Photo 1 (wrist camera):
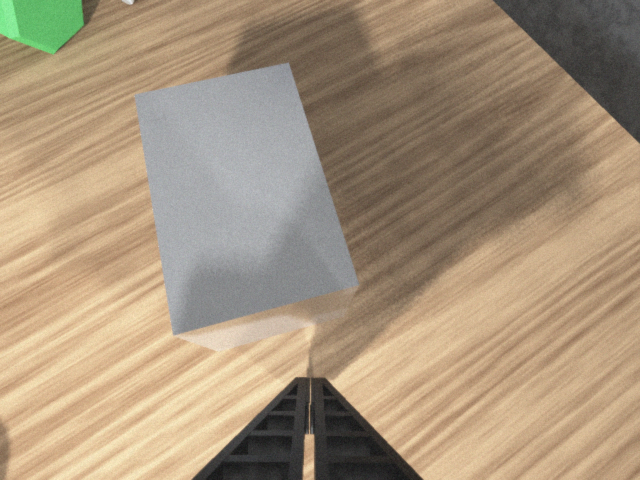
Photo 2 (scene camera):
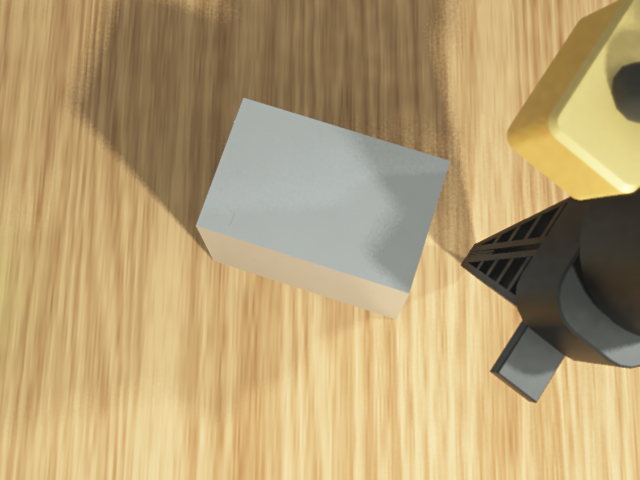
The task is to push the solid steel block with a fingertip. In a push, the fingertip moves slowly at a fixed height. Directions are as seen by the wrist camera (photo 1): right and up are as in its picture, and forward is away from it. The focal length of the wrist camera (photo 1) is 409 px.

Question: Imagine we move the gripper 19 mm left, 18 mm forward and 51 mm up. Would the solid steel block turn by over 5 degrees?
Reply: No

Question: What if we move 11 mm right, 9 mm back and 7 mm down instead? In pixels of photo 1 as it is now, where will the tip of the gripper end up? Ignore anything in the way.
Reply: (340, 420)

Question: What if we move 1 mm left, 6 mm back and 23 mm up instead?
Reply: (305, 334)
